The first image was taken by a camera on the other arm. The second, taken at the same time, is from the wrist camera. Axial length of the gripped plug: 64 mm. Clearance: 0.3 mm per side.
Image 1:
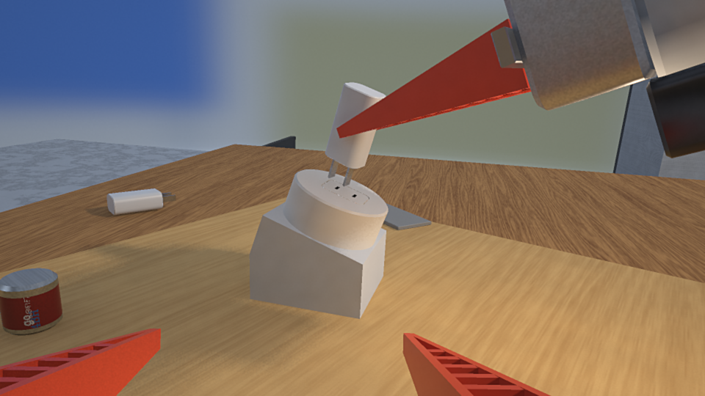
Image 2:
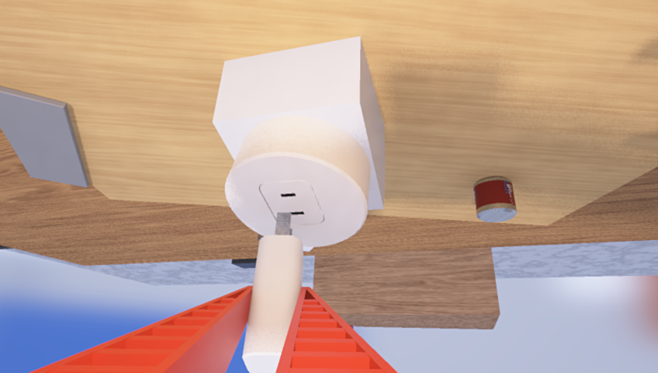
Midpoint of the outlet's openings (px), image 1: (345, 191)
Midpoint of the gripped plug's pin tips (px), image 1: (338, 181)
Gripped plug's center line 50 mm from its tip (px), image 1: (359, 110)
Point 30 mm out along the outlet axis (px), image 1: (362, 150)
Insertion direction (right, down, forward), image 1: [-0.35, 0.87, 0.34]
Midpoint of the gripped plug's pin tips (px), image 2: (285, 221)
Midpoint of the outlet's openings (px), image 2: (292, 204)
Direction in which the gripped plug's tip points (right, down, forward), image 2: [0.00, -0.75, 0.66]
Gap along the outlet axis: 2.5 mm
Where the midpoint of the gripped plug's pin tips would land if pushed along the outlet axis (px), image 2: (286, 216)
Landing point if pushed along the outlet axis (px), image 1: (337, 184)
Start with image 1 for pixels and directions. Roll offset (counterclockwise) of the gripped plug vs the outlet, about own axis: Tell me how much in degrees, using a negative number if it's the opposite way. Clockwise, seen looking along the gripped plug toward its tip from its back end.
-16.3
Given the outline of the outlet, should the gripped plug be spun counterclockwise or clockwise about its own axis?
Counterclockwise
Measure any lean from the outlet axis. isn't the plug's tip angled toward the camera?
no
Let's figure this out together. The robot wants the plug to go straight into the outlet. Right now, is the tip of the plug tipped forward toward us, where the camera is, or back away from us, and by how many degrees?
Back away from us, 6.0 degrees.
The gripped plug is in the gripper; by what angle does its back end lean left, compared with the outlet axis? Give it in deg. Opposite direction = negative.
4.3
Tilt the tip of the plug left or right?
Left
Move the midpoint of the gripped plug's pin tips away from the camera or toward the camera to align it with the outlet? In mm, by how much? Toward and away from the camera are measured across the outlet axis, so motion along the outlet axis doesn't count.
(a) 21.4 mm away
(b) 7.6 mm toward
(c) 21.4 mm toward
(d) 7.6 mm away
b
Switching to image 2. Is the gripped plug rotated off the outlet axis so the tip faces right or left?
Left
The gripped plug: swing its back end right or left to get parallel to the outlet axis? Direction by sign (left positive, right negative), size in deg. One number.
7.4
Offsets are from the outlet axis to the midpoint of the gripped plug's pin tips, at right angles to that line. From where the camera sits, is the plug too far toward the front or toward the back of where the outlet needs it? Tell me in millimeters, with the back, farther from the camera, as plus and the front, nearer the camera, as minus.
+10.4 mm
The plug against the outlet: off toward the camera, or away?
away
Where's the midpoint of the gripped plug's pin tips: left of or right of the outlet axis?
Left
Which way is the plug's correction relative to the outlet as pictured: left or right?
Right
